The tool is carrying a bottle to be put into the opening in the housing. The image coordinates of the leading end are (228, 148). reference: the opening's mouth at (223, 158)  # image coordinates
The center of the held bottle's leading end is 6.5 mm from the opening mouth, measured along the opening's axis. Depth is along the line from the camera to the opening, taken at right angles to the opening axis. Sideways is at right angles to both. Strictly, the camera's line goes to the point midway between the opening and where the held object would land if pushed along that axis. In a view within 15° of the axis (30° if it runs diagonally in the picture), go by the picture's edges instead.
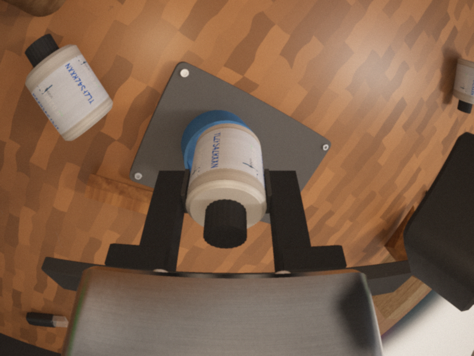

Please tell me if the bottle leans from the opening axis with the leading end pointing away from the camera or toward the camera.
Toward
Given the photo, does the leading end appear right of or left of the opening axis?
Right
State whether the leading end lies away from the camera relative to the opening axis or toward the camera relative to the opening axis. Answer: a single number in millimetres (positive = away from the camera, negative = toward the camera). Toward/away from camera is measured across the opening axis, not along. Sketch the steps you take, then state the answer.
Leading end at (228, 148), opening at (223, 158)
Gap along the axis ≈ 6.5 mm
Pushed straight in, it lands at (225, 143)
Its miss has a component of 11.7 px toward the camera
Scale that way ≈ 1.65 px/mm
Offset = 11.7 / 1.65 = 7.1 mm
Answer: -7.1
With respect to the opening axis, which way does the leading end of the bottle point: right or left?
Right
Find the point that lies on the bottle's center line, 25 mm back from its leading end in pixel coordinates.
(226, 183)
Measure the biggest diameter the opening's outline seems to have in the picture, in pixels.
72 px
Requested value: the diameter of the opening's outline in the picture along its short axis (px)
63 px
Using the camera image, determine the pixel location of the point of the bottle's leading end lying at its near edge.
(215, 126)
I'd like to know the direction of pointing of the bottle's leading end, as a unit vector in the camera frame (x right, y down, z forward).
[0.00, -0.70, 0.71]
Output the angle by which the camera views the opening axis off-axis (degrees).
29°
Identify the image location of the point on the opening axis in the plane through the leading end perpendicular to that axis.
(225, 163)
